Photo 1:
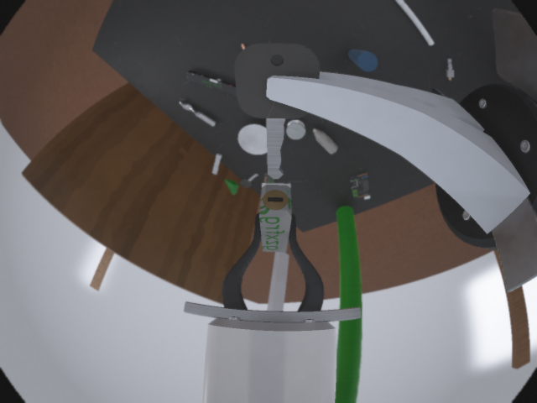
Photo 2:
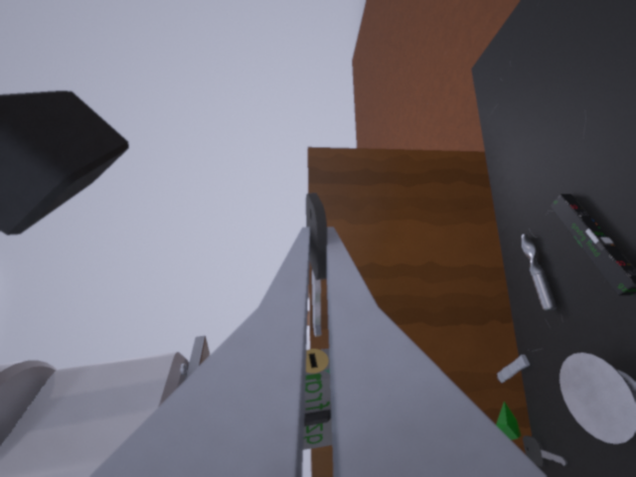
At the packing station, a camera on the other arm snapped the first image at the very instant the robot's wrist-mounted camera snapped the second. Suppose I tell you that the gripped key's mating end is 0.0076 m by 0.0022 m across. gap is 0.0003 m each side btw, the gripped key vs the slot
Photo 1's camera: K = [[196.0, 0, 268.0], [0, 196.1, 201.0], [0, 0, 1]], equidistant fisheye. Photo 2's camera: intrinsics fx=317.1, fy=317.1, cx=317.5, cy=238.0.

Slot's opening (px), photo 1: (275, 199)
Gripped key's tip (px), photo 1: (275, 177)
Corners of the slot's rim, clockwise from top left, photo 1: (267, 197), (283, 197), (283, 201), (267, 201)
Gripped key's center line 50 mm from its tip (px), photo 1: (277, 71)
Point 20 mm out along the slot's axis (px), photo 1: (275, 172)
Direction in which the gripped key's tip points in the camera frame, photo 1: [0.01, 0.61, 0.79]
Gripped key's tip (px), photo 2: (317, 334)
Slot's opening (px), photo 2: (313, 360)
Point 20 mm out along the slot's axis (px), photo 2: (312, 325)
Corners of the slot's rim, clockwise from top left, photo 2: (308, 353), (314, 352), (317, 367), (311, 368)
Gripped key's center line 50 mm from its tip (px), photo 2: (315, 225)
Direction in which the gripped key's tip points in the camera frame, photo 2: [0.01, 0.90, 0.44]
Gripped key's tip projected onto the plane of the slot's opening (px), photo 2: (317, 359)
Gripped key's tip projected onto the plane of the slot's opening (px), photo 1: (275, 196)

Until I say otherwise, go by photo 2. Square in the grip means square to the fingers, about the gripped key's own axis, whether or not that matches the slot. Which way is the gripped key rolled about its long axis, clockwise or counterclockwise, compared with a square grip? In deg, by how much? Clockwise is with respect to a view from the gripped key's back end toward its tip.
Counterclockwise, 10 degrees

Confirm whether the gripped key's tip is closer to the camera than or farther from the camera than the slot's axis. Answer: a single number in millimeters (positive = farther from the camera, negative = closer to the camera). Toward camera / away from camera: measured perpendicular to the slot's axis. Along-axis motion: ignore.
0

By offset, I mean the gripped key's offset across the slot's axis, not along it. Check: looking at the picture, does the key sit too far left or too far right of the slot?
Too far right

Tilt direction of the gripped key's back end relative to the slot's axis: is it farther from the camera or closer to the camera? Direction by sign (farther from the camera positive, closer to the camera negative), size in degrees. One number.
0

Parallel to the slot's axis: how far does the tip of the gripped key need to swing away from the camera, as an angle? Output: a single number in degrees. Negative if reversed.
0
